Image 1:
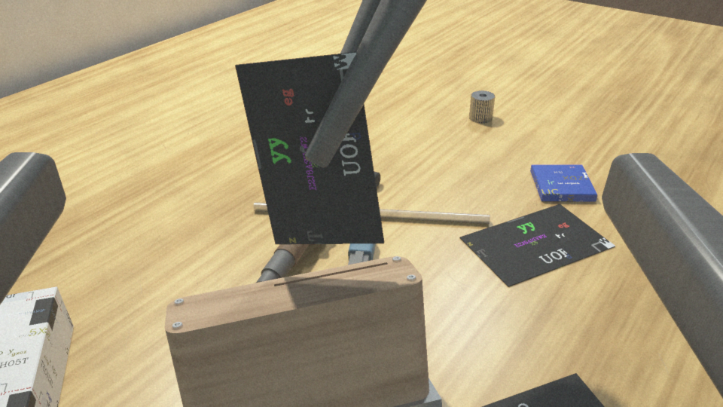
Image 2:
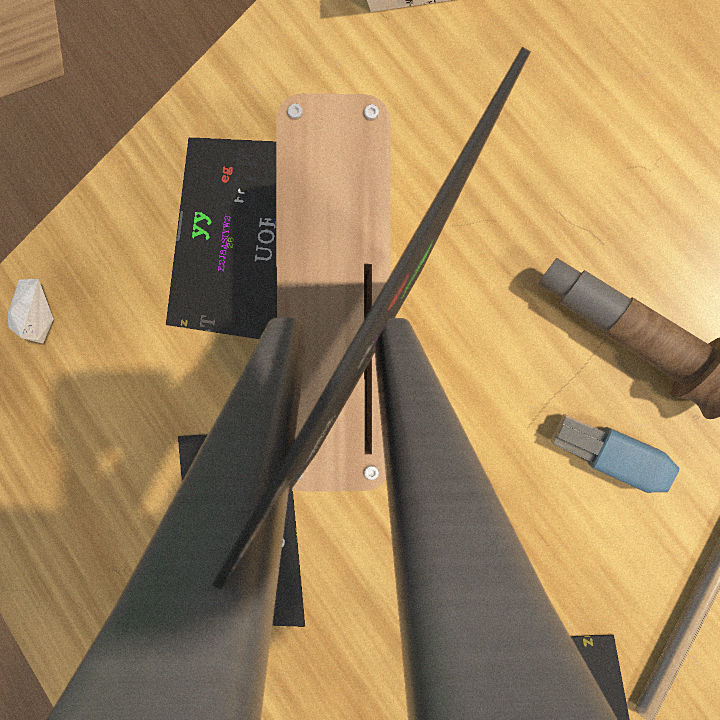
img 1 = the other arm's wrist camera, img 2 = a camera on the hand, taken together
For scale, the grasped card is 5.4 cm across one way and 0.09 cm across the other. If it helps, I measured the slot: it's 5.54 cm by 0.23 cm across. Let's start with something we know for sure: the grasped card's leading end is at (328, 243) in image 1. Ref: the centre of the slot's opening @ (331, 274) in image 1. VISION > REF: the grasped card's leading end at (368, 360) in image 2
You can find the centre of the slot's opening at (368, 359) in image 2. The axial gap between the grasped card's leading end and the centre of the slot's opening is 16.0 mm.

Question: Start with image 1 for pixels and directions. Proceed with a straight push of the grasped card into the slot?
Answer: Not yet. Swing the grasped card's tail end 3.3° right and 2.8° away from the camera, pivoting on its tip. Twist it 30.0° counterclockwise, as seen from its tail end. Move the grasped card 0.6 mm away from the camera. Then push it straight in.

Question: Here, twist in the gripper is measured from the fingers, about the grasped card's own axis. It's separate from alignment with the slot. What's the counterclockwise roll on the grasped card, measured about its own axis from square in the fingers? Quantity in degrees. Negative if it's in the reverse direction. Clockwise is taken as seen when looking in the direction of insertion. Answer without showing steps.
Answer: -30.0

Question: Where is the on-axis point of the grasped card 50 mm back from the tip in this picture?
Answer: (309, 141)

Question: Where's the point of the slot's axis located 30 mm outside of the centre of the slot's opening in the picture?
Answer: (324, 215)

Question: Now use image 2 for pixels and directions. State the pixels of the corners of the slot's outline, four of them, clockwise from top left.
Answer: (364, 264), (372, 264), (372, 454), (364, 454)

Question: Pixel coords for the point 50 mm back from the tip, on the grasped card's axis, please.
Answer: (370, 344)

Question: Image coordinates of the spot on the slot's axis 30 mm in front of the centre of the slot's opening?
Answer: (374, 361)

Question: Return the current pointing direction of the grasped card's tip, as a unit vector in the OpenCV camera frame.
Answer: [0.01, 0.05, 1.00]

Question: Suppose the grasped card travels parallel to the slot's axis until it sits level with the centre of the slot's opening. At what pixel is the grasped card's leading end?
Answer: (365, 359)

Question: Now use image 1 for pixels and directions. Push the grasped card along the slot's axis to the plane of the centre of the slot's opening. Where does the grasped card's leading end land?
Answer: (332, 274)

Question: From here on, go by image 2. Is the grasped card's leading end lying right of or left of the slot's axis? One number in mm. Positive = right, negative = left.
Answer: -0.7

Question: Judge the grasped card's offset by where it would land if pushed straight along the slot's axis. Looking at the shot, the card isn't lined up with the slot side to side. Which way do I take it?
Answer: Right
